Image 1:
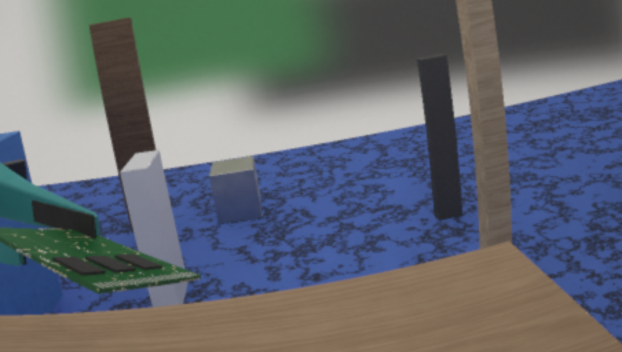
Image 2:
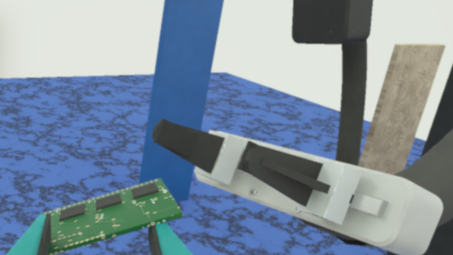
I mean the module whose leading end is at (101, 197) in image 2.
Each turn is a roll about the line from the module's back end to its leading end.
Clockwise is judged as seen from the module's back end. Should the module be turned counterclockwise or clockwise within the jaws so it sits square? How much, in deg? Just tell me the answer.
17° clockwise
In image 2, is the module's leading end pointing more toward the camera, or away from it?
Away
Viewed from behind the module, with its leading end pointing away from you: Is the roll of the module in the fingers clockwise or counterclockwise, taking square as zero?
Counterclockwise
